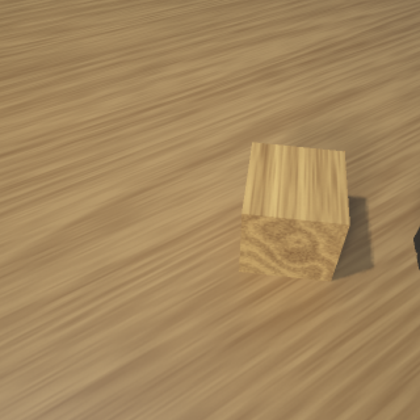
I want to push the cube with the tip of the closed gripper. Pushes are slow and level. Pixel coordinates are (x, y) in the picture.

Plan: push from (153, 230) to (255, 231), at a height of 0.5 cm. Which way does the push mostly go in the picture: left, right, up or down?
right

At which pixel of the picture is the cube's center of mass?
(291, 211)

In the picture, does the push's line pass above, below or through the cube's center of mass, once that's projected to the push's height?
Through it

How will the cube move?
It slides along with almost no turn.
